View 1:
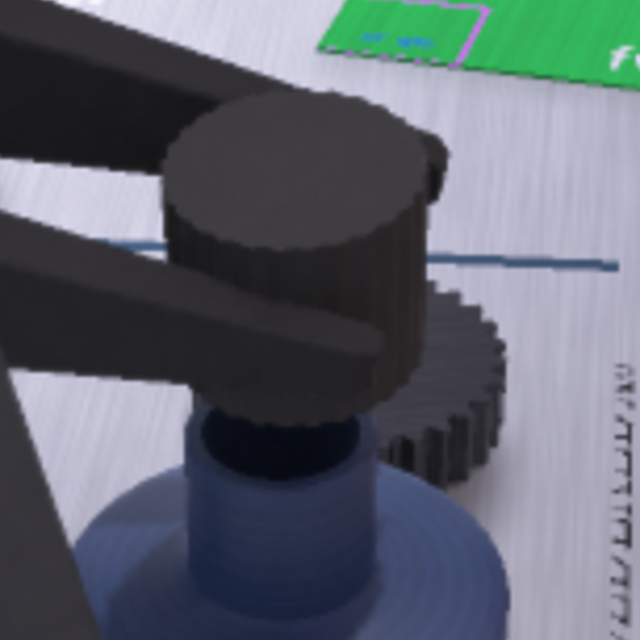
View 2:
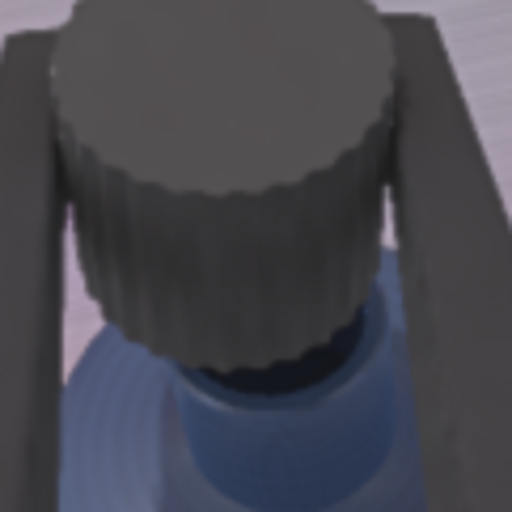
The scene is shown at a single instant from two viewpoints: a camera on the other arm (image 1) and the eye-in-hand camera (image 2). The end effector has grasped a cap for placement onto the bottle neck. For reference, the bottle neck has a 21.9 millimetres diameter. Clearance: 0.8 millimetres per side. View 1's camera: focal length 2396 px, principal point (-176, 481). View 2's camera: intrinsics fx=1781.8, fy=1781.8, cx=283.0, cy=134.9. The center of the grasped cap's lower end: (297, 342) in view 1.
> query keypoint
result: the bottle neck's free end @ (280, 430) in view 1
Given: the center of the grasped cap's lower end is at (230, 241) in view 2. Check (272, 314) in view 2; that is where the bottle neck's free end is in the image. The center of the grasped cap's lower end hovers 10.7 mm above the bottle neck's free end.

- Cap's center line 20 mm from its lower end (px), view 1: (293, 200)
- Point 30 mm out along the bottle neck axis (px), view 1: (279, 208)
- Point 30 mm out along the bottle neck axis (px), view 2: (236, 112)
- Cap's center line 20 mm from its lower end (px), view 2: (224, 96)
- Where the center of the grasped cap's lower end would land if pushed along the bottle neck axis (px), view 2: (243, 306)
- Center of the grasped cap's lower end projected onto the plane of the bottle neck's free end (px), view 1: (297, 417)
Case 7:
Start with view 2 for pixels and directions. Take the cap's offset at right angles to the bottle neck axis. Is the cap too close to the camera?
No.
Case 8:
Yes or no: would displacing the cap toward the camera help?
Yes
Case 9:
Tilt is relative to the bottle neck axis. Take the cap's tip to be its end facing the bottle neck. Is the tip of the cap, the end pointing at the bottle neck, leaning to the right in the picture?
No
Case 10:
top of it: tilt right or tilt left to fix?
left
